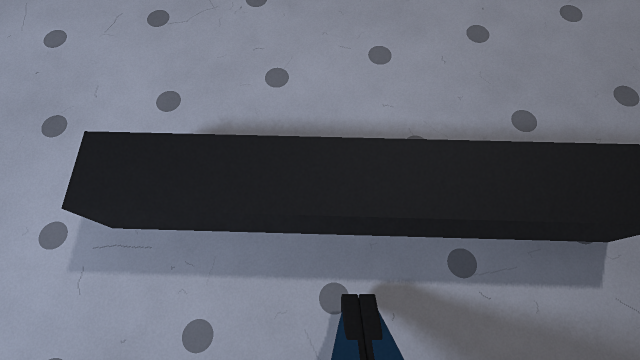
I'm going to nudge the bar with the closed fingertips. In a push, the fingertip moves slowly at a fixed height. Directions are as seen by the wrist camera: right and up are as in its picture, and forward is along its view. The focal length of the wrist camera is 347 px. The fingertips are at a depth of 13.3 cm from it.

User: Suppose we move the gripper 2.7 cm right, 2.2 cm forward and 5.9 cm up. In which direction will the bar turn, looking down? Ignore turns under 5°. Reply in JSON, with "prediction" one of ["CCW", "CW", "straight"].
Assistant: {"prediction": "CCW"}
